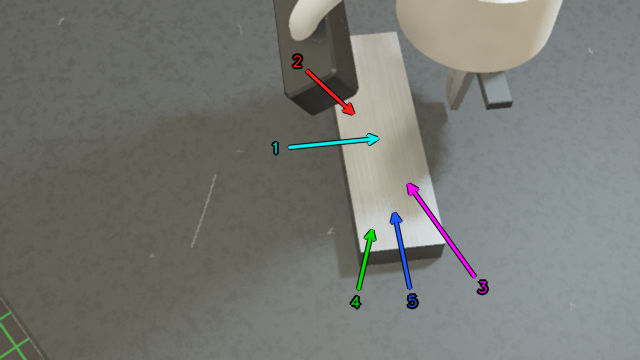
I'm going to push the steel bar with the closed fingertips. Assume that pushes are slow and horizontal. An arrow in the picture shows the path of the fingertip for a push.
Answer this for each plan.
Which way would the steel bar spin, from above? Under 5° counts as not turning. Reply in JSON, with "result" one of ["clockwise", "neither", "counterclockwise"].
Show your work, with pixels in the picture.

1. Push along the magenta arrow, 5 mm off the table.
Center of mass: (378, 142)
Path: (474, 276) to (409, 185)
Looking along the push, its line passes 1 mm right of the center of mass.
The fingertip meets that side 68° from head-on, so it slides along it, and the force ends up left of the center of mass.
That turns it clockwise.
Answer: {"result": "clockwise"}
